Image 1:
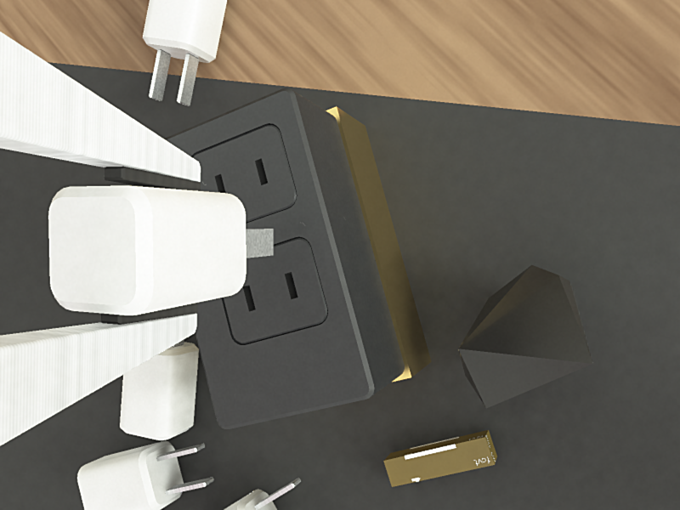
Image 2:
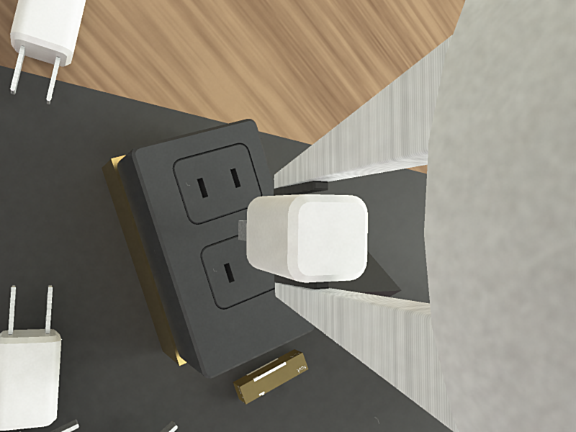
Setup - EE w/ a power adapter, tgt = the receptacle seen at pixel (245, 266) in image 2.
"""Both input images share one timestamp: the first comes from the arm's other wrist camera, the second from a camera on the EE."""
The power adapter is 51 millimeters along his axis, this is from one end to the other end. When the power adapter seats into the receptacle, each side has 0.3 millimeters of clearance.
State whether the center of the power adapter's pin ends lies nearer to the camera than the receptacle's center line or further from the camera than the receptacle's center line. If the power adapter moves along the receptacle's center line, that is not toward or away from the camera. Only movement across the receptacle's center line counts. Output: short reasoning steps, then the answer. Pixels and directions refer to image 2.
Image 2: tip at (258, 229), receptacle at (245, 266)
Image 1: tip at (248, 241), receptacle at (269, 292)
Let g be the gap along the axis, d the offset away from image 2's camera, and s the offset downward in image 2
s ≈ -12.9 mm
In image 2 it looks 2.6 mm out along the axis: 0.37 g + 0.92 d + 0.09 s = 2.6
In image 1 it looks 3.8 mm out along the axis: 0.44 g - 0.87 d + 0.19 s = 3.8
Solving: g = 12.4 mm, d = -0.9 mm
Answer: Nearer
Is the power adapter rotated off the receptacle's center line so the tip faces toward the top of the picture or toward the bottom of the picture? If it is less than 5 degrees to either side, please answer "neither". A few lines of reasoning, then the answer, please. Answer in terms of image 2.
Tip at (258, 229)
50 mm back along its center line: (330, 238)
If it were straight, that would be at (337, 227)
The difference has a component of 11.6 px toward the bottom of the picture
At about 4.02 px/mm, that's 11.6 / 4.02 = 2.9 mm
Its back end leans asin(2.9 / 50) = 3° that way, so its tip points toward the top of the picture
Answer: neither
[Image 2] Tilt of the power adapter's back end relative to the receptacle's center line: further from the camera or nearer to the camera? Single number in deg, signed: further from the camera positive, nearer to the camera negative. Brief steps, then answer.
If it were straight, the power adapter would be seen about 23° from end-on
It's seen about 21° from end-on
Its back end leans 23 - 21 = 2° nearer to the camera, so its tip points further from the camera
Answer: -2
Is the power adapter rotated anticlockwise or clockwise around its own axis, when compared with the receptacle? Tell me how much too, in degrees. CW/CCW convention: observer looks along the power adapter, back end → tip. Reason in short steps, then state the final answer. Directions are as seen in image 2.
Across its tip, its midline runs from (258, 239) to (258, 220)
Matched to the receptacle, that would run from (260, 238) to (255, 220)
So it's rolled about 18° clockwise
Answer: Clockwise, 18 degrees
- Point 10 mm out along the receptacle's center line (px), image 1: (251, 294)
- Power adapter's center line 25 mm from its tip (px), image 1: (186, 245)
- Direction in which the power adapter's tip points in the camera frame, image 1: [0.39, -0.06, 0.92]
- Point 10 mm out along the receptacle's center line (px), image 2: (256, 268)
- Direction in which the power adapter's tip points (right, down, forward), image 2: [-0.40, -0.03, 0.92]
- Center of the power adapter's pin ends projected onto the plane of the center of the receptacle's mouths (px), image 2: (244, 230)
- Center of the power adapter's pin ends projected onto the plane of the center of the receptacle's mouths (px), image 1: (270, 242)
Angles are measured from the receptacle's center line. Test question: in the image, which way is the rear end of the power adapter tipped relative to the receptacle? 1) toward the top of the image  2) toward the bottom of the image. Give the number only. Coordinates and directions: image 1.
2
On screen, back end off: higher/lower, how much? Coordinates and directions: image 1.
Lower, 3°
